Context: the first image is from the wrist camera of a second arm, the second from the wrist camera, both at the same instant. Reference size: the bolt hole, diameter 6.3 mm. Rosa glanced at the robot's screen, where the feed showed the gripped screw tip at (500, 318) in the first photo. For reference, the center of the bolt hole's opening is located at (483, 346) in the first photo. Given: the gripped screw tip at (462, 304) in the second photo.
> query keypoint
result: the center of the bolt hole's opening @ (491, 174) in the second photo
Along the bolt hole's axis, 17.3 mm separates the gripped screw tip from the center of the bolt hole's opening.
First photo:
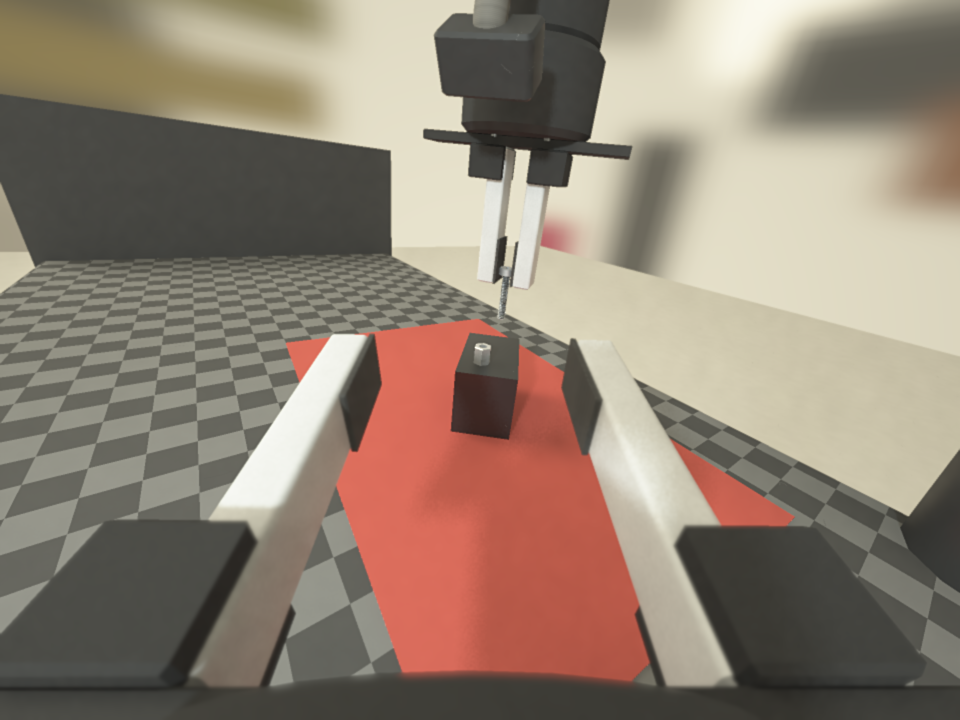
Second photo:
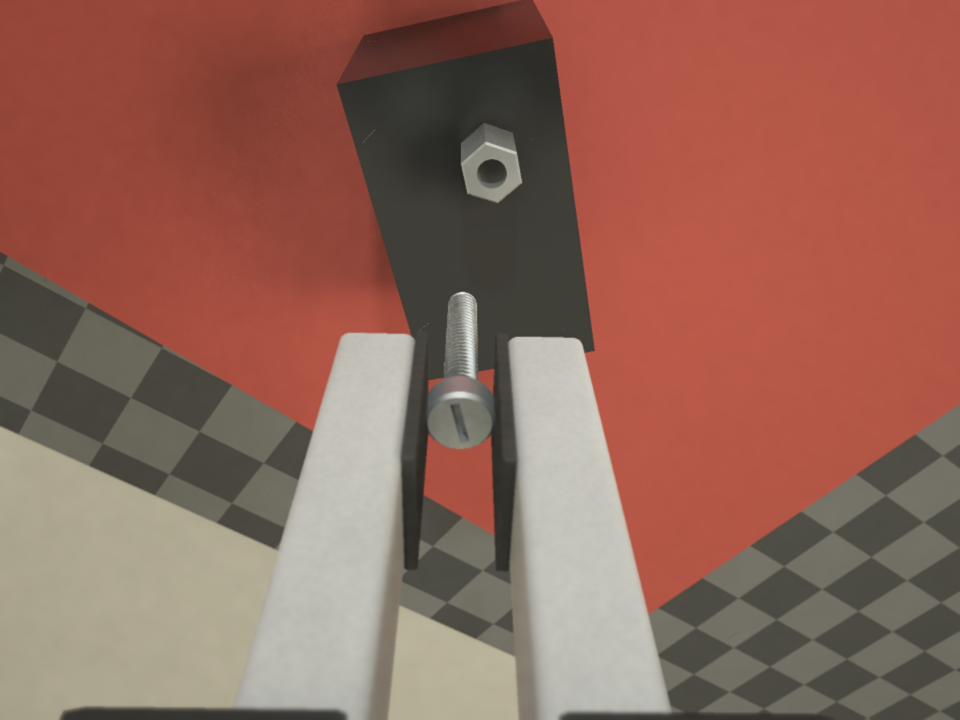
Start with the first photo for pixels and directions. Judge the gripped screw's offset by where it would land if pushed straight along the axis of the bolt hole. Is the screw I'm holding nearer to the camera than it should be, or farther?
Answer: It's farther than it should be.
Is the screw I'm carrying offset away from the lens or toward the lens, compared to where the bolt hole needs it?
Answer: It's offset away from the lens.
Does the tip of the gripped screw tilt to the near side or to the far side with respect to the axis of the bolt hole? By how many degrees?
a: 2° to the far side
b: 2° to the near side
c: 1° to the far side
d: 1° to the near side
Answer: a
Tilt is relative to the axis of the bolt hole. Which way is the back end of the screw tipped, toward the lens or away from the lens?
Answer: Toward the lens
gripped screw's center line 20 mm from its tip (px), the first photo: (504, 293)
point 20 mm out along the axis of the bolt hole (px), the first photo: (485, 321)
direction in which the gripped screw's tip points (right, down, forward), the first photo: [-0.10, 0.89, 0.44]
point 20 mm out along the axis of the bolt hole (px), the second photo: (495, 211)
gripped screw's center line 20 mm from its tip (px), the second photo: (461, 356)
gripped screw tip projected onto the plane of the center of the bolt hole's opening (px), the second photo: (462, 265)
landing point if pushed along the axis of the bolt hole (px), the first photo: (498, 338)
